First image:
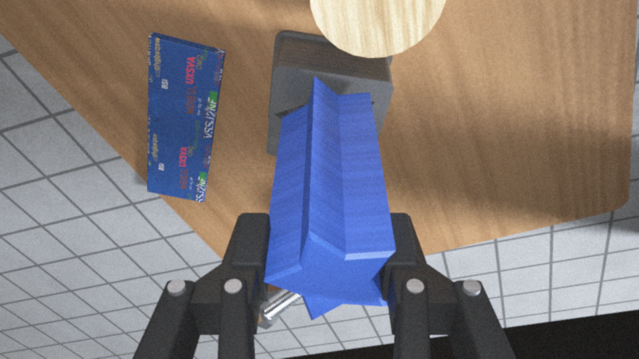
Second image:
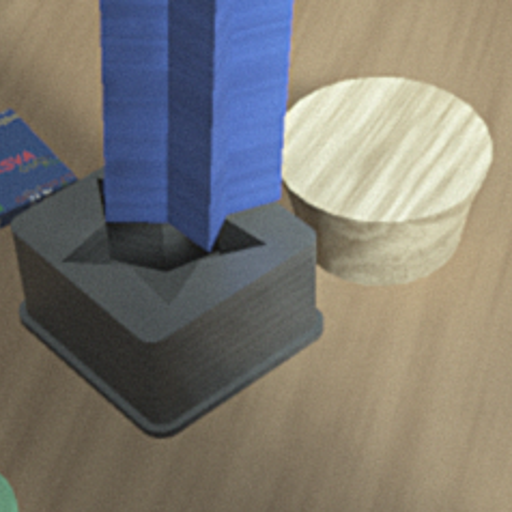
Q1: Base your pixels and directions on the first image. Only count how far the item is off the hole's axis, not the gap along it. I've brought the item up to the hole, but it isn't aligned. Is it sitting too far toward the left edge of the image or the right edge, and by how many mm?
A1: The right edge, 2 mm
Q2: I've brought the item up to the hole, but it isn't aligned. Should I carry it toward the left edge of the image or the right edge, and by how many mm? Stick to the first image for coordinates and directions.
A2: The left edge, 2 mm
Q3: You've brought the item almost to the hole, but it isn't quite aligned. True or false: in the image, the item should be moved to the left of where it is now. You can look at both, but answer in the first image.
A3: True
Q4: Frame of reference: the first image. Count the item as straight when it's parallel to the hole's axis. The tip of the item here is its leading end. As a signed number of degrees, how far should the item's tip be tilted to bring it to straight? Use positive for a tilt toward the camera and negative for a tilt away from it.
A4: +5°
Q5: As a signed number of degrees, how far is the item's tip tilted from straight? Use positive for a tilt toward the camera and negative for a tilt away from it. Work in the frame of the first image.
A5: -5°
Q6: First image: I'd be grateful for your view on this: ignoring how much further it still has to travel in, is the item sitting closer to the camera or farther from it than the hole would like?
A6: closer
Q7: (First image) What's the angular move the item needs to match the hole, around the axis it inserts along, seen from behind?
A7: 9 degrees clockwise
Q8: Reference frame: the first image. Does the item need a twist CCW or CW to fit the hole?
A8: It needs a 9° twist CW.
